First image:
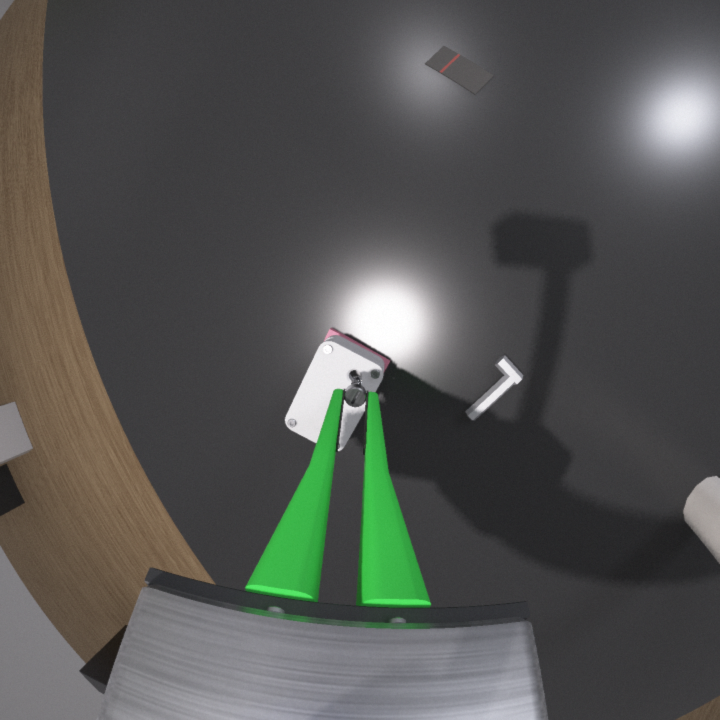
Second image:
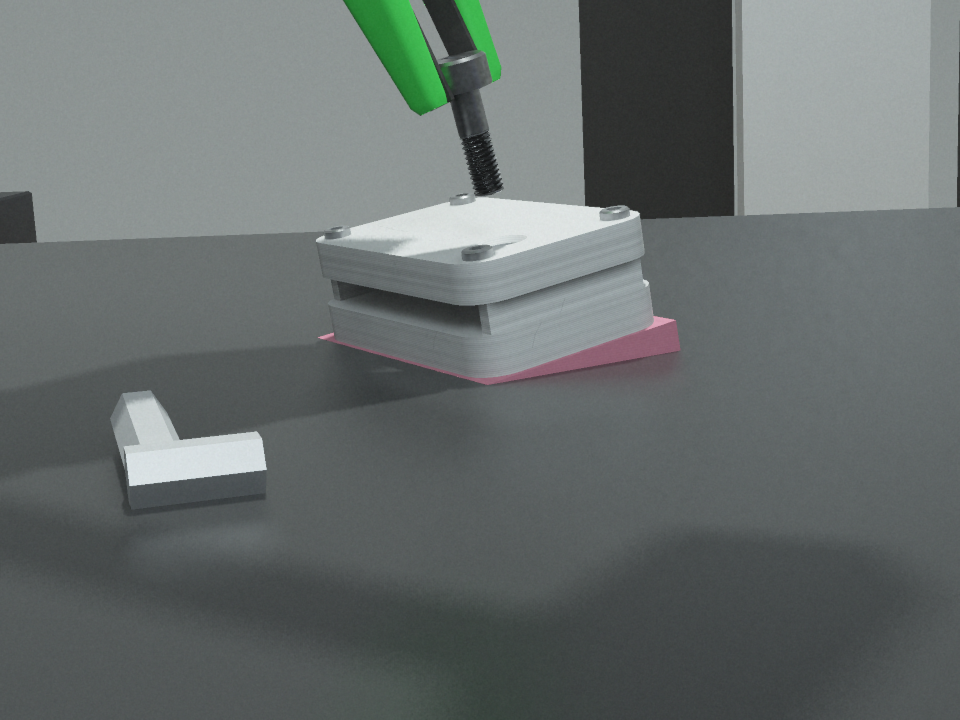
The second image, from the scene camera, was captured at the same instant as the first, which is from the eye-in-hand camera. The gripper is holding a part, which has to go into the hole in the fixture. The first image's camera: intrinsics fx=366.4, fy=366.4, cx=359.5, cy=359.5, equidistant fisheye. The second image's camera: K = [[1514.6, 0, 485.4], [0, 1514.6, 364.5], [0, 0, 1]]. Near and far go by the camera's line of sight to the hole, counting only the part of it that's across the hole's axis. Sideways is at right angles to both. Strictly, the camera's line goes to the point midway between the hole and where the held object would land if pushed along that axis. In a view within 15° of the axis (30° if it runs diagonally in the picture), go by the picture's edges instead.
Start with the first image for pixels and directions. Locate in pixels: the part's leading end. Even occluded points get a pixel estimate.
(356, 380)

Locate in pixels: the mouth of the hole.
(354, 376)

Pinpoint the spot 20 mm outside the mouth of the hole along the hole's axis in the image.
(350, 386)

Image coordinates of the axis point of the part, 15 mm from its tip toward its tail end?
(355, 389)

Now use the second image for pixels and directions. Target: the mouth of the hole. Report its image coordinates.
(501, 240)

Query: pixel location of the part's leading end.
(489, 192)

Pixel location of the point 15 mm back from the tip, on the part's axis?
(469, 115)

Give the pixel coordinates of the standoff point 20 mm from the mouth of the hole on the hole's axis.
(485, 137)

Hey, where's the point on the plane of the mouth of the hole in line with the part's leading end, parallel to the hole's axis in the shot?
(498, 244)

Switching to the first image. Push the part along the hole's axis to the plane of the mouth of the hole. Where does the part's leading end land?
(358, 375)

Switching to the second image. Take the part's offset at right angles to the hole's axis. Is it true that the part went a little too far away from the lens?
No

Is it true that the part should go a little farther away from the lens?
Yes

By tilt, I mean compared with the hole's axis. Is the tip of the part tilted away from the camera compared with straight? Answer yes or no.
yes

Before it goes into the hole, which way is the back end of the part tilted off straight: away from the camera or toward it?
The back end is tilted 2° toward the camera.

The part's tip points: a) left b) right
b

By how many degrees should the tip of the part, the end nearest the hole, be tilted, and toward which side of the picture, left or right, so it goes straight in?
5° to the left
